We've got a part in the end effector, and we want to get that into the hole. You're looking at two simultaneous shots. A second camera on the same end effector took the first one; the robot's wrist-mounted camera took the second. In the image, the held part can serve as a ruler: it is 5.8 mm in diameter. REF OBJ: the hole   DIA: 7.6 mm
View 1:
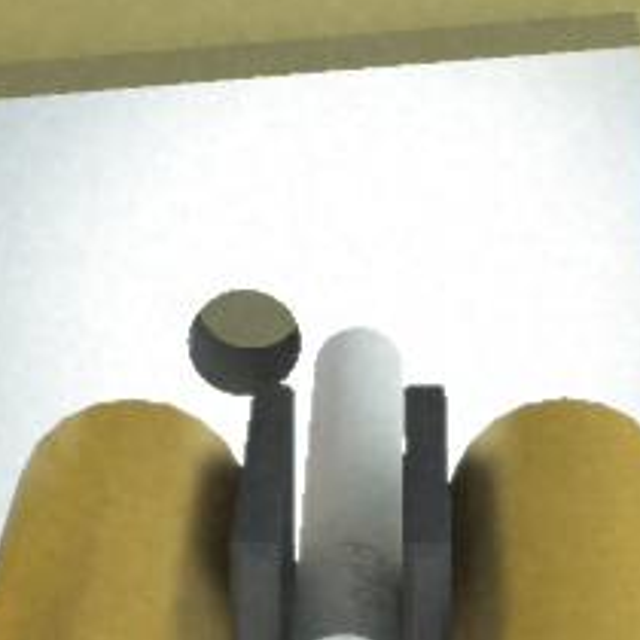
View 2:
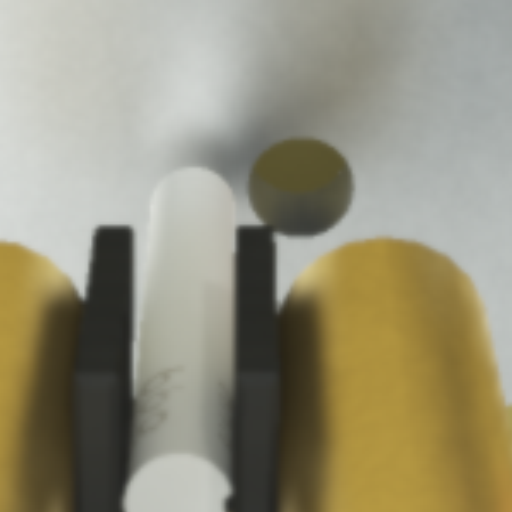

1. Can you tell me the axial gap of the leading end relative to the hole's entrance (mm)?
3.5 mm
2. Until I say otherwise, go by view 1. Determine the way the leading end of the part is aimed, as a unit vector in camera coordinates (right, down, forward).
[-0.04, -0.16, 0.99]
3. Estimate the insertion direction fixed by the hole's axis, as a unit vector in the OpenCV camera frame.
[-0.04, -0.16, 0.99]
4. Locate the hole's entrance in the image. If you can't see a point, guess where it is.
x=244, y=342
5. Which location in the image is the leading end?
x=358, y=368
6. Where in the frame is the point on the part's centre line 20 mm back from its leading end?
x=351, y=520
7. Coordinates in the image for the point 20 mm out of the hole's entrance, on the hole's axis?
x=222, y=488
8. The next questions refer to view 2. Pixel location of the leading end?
x=193, y=206
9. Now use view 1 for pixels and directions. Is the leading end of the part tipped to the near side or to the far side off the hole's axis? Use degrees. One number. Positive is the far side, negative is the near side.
0
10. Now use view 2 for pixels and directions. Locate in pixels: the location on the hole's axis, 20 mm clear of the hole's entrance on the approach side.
x=308, y=322
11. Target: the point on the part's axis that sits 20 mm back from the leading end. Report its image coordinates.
x=186, y=347
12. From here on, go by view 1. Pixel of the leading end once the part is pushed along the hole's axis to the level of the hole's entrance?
x=359, y=345
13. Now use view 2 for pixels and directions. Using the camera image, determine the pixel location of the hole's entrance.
x=301, y=187
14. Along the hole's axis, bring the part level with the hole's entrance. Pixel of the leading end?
x=194, y=185
